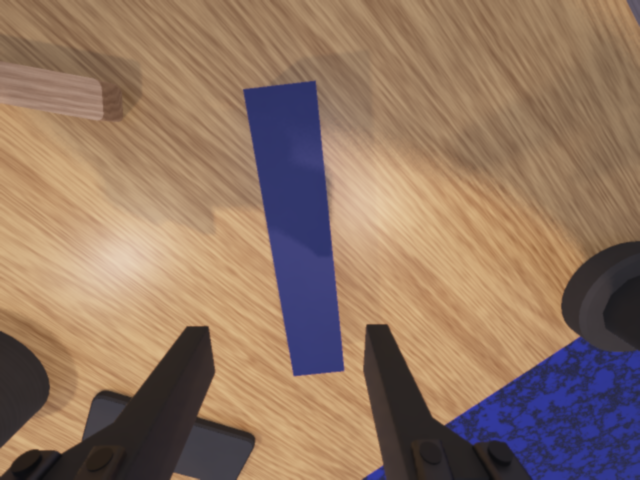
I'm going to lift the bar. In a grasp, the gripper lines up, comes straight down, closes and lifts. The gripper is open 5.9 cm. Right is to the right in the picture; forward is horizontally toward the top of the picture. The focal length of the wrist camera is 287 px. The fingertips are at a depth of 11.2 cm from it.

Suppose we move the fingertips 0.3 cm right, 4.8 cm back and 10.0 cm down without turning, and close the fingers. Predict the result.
It's held firmly, and lifts cleanly.
